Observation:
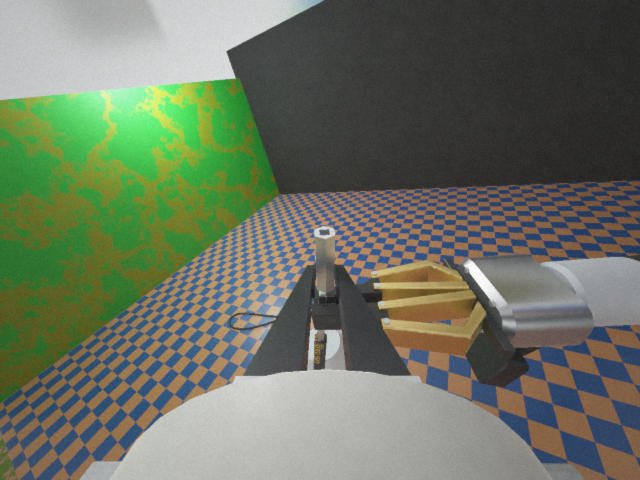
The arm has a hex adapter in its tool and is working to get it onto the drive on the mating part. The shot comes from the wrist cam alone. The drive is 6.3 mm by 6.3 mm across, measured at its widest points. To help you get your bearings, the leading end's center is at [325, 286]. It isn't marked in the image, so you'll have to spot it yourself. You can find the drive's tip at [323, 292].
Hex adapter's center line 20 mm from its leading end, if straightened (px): [326, 266]

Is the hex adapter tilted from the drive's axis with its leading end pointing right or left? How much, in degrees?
3 deg right

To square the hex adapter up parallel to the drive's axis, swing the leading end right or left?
Left

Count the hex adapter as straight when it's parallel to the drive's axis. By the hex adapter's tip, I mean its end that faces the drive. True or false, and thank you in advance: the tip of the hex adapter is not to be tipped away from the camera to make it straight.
True

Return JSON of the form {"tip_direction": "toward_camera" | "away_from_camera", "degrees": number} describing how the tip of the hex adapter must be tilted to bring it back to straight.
{"tip_direction": "toward_camera", "degrees": 2}
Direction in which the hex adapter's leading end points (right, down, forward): [0.02, 0.81, 0.58]
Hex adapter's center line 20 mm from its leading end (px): [325, 266]
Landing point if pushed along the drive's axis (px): [324, 293]
